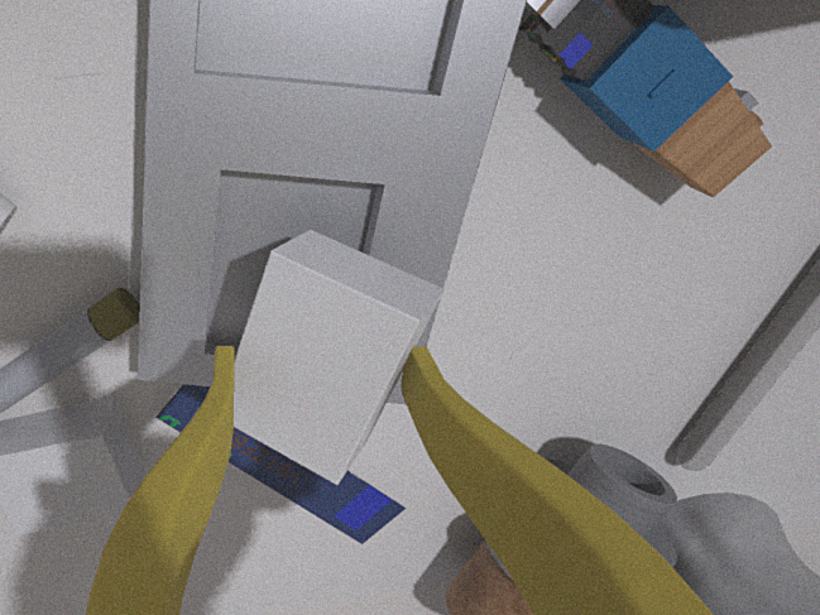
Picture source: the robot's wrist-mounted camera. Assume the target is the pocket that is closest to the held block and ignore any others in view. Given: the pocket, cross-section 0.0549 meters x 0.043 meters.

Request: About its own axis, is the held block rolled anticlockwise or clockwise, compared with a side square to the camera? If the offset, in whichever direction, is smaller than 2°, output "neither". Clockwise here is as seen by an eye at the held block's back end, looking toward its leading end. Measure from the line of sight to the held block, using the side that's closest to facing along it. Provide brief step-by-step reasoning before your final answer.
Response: Across its leading end, its midline runs from [282, 311] to [401, 370]
Square to the camera, that would run from [293, 293] to [388, 386]
So it's rolled about 20° anticlockwise
Answer: anticlockwise
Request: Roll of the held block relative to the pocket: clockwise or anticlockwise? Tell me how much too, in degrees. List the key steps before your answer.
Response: Across its leading end, its midline runs from [282, 311] to [401, 370]
Matched to the pocket, that would run from [280, 322] to [405, 359]
So it's rolled about 11° clockwise
Answer: clockwise, 11°
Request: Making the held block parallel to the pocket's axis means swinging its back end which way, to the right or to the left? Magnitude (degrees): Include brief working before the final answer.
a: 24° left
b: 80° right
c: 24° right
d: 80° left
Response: Leading end at [340, 339]
20 mm back along its center line: [313, 366]
If it were straight, that would be at [351, 377]
The difference has a component of 34.0 px to the left
At about 4.18 px/mm, that's 34.0 / 4.18 = 8.1 mm
Its back end leans asin(8.1 / 20) = 24° that way, so its leading end points to the right
Answer: c
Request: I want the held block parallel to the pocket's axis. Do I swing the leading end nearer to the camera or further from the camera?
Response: nearer
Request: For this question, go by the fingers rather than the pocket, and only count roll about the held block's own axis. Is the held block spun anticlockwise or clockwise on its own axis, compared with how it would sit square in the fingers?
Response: clockwise
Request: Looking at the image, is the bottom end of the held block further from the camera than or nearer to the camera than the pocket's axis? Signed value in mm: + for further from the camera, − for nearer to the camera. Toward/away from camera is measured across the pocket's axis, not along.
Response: +14.4
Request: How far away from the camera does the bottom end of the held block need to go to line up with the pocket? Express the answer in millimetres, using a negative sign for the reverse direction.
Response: -14.4
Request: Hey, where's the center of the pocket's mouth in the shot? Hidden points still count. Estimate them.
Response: [287, 275]
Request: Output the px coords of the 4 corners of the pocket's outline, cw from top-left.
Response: [220, 169], [385, 184], [344, 366], [204, 353]
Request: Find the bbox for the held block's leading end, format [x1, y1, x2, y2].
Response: [257, 231, 442, 439]
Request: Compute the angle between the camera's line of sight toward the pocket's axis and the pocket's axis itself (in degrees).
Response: 22°
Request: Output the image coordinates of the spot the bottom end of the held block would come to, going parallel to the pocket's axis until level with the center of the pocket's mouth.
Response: [332, 312]
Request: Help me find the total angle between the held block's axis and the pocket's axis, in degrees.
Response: 27°
